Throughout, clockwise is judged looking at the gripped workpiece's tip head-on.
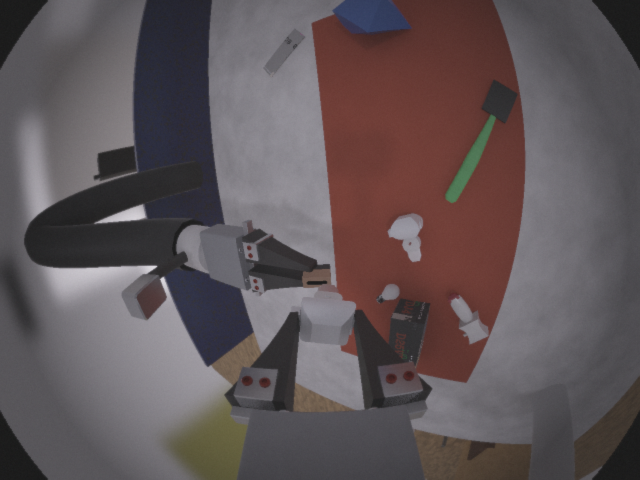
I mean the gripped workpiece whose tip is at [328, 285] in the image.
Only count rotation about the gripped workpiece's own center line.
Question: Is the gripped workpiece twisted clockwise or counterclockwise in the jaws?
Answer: Counterclockwise
